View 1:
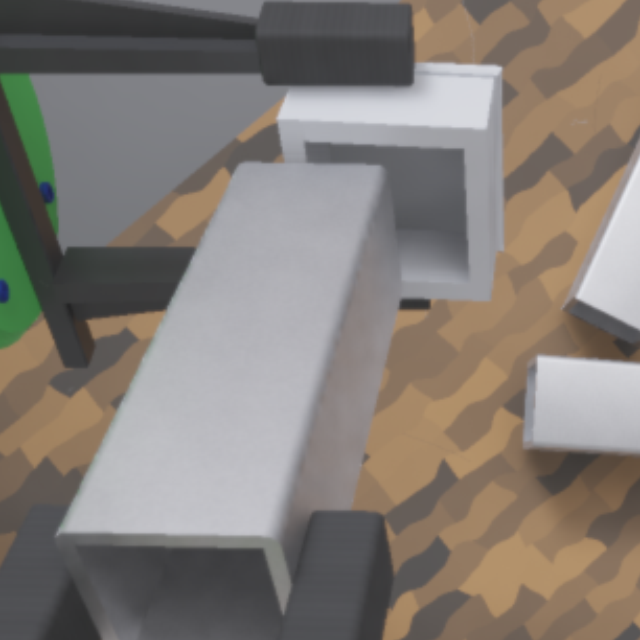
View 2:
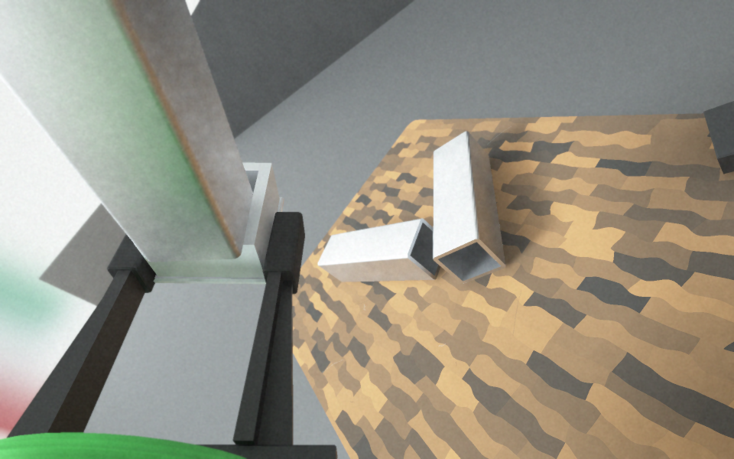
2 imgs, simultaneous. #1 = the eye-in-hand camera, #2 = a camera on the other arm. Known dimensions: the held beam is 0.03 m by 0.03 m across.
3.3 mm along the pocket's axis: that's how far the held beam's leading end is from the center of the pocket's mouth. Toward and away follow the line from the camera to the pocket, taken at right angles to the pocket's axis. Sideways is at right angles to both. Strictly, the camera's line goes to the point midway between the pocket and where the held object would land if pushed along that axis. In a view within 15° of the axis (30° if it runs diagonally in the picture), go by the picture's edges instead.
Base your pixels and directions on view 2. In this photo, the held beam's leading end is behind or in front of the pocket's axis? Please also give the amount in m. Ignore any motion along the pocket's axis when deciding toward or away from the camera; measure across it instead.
0.013 m in front

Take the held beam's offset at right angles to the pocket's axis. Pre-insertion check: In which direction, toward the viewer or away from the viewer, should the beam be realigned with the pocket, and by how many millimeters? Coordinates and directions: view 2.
Away from the viewer, 13 mm

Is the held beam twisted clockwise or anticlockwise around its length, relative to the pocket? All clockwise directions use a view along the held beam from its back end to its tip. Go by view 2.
anticlockwise

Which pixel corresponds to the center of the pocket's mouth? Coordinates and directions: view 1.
(391, 216)

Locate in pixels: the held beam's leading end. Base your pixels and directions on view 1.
(323, 232)

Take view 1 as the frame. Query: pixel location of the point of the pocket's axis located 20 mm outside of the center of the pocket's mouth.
(377, 272)

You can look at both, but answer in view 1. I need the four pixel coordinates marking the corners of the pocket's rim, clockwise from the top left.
(303, 141), (464, 149), (469, 283), (324, 277)

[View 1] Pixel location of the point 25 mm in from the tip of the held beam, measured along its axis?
(299, 301)

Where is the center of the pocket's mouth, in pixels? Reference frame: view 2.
(208, 199)

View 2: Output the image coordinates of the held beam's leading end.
(203, 223)

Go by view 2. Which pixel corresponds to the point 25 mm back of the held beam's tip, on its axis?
(174, 169)

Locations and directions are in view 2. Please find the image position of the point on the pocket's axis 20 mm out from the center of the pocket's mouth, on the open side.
(191, 158)

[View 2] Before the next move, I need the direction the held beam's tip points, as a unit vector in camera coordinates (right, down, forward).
[0.02, 0.62, 0.79]

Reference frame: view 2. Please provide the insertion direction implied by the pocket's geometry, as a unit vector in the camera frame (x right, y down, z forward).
[-0.02, 0.62, 0.78]

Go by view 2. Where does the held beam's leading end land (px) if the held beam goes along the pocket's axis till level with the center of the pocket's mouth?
(206, 229)

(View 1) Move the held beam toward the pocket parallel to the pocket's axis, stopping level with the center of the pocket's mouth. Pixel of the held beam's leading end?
(325, 223)

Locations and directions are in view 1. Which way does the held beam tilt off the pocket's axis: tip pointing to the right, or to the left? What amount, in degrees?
1° right
